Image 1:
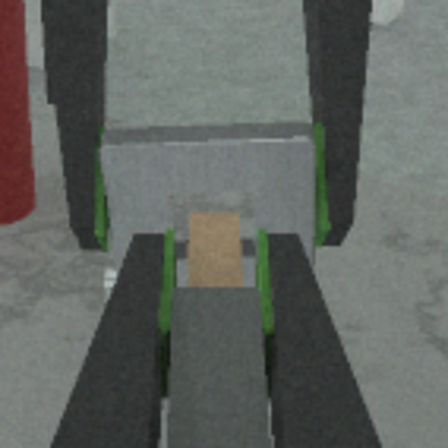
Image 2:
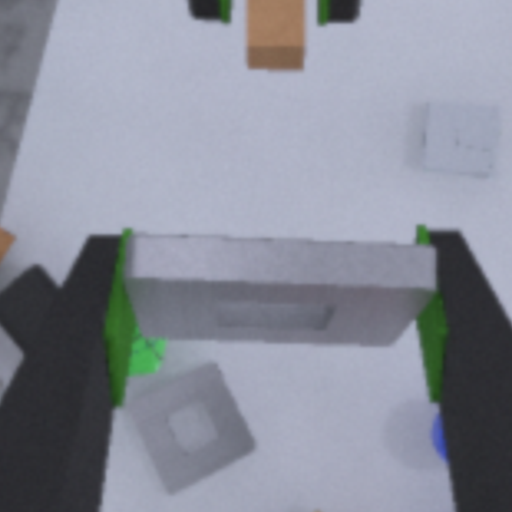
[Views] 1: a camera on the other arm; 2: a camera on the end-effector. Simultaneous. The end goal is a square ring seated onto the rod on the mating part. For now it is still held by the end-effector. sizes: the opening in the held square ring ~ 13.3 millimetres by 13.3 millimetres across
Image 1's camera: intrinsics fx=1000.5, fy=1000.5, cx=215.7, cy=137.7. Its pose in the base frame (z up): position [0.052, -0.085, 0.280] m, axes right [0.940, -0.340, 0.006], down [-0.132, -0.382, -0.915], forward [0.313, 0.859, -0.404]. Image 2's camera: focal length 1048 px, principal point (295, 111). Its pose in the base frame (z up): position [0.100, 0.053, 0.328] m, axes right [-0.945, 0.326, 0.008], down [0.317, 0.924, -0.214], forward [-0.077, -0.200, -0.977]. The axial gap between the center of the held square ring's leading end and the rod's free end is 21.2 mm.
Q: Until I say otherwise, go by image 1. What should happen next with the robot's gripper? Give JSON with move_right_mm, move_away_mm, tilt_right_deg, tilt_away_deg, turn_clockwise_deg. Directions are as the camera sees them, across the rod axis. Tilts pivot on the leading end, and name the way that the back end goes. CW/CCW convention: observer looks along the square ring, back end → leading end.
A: {"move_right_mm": 0.3, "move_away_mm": -15.5, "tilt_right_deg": -1, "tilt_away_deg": 2, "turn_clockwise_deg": -3}
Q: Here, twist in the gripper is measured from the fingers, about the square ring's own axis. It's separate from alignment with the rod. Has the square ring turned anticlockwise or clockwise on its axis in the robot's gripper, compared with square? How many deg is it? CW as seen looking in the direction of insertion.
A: clockwise, 3°
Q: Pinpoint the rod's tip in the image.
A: (213, 233)
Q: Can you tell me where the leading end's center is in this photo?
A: (211, 226)
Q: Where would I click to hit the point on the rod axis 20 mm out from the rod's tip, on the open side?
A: (212, 149)
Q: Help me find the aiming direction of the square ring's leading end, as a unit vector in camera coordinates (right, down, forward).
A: [-0.01, 0.57, -0.82]
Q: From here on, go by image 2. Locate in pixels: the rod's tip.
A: (275, 58)
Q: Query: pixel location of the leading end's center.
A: (275, 276)
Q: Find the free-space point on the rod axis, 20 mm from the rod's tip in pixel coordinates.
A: (274, 233)
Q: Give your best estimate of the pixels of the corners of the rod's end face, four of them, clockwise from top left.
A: (245, 46), (305, 46), (304, 70), (247, 70)
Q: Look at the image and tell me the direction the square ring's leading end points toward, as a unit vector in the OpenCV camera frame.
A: [0.02, -0.92, 0.39]
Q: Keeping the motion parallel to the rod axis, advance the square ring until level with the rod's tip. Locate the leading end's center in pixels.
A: (276, 109)
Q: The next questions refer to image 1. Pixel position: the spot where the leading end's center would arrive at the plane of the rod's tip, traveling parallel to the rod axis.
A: (213, 320)
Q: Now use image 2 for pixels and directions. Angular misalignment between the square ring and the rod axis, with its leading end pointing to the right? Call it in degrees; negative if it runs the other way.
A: +1
